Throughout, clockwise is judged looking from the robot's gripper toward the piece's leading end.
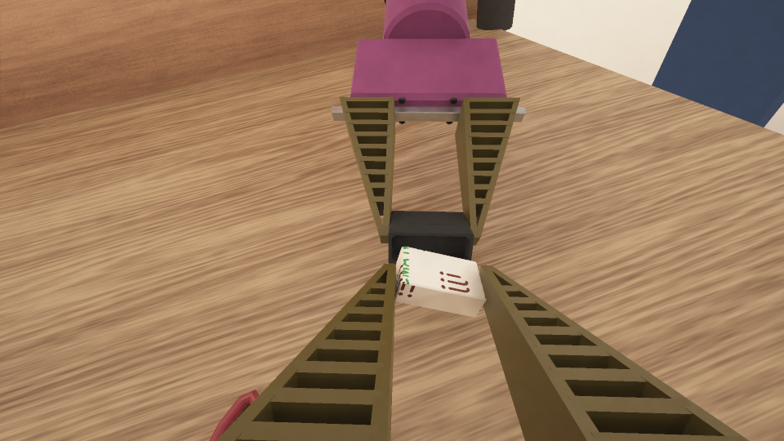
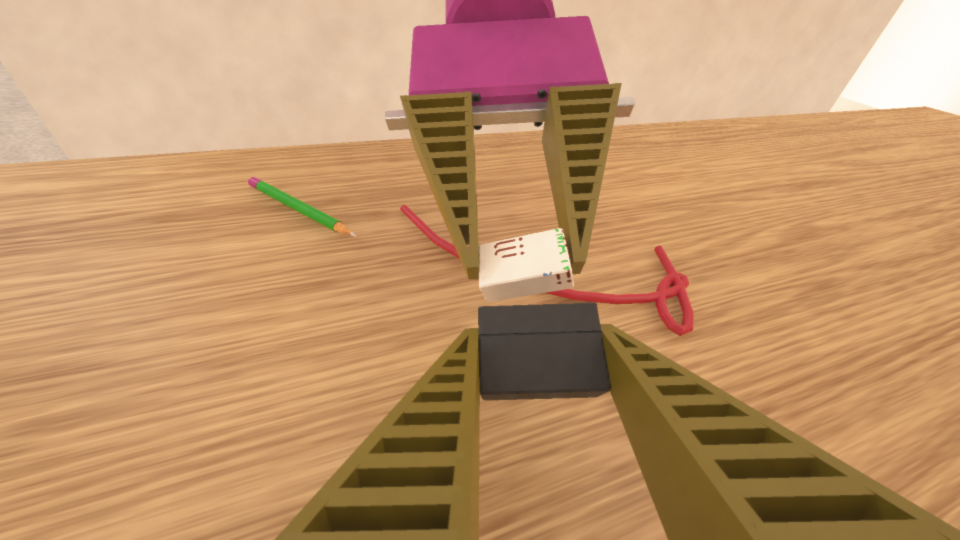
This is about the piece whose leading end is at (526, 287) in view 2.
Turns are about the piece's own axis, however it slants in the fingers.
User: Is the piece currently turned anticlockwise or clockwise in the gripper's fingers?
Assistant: clockwise
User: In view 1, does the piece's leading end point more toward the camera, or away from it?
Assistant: away
